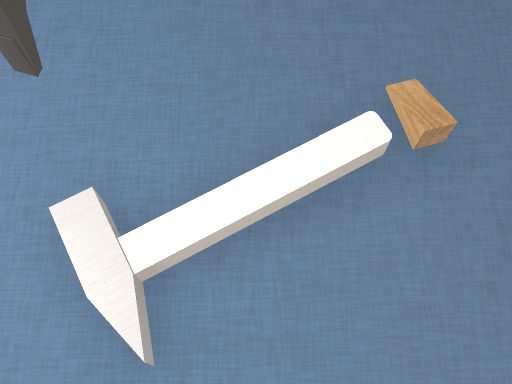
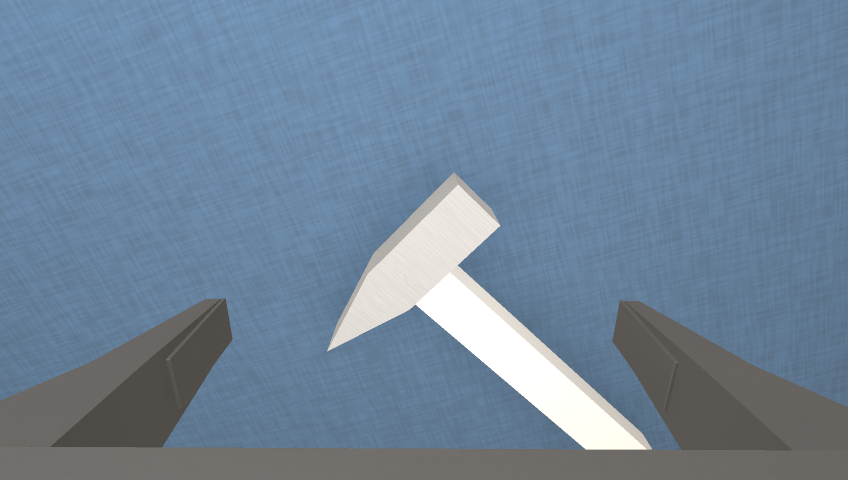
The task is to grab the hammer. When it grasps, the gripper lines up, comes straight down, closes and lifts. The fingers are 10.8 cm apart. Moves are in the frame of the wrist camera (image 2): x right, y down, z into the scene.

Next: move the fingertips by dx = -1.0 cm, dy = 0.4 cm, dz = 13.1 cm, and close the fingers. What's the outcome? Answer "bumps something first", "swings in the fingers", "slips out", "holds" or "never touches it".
slips out
